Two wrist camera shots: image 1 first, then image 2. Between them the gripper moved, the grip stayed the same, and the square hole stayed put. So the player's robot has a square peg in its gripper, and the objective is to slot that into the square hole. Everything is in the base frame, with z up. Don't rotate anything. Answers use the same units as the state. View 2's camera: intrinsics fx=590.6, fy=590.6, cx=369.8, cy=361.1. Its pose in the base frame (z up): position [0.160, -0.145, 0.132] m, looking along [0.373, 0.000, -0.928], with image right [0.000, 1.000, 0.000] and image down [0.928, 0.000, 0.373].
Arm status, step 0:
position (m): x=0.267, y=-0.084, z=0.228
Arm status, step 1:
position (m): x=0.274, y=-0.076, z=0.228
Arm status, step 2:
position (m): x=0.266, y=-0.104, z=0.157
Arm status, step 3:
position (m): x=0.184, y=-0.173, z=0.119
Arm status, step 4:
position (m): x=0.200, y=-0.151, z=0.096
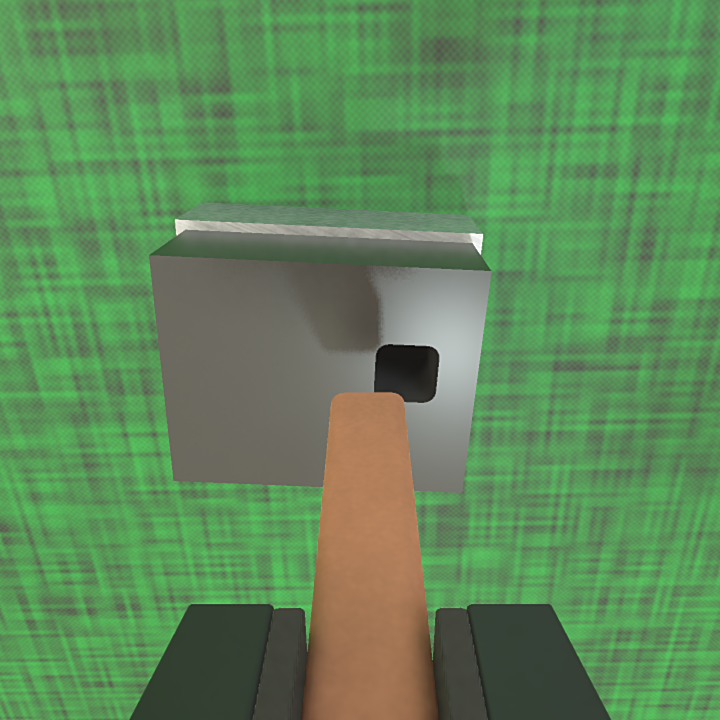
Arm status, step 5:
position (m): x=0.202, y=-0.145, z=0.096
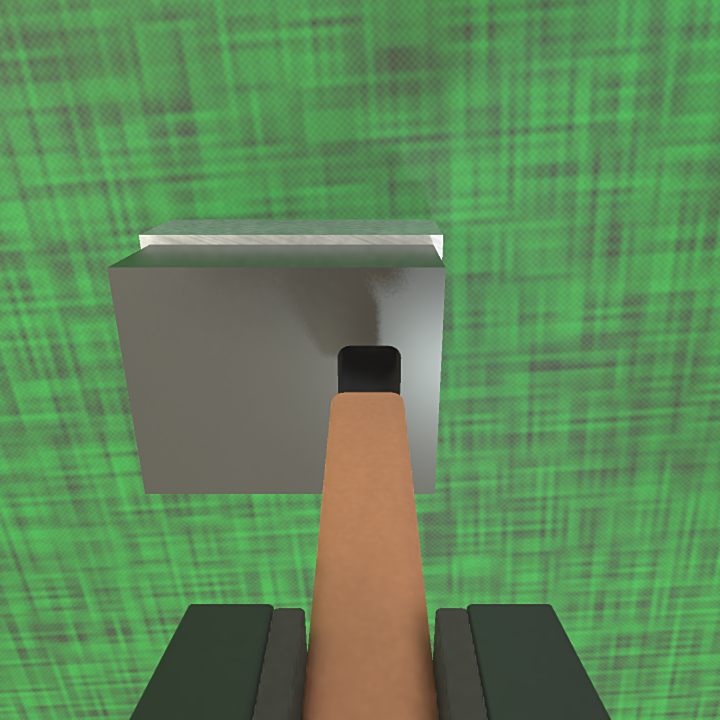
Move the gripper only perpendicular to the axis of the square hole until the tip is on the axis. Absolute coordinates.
x=0.203, y=-0.145, z=0.096
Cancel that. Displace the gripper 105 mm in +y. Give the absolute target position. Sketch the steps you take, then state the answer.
Now at x=0.202, y=-0.145, z=0.096
Move by x=0.000, y=0.105, z=0.000
x: 0.202 + 0.000 = 0.202
y: -0.145 + 0.105 = -0.040
z: 0.096 + 0.000 = 0.096
Final answer: x=0.202, y=-0.040, z=0.096
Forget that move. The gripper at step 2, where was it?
x=0.266, y=-0.104, z=0.157
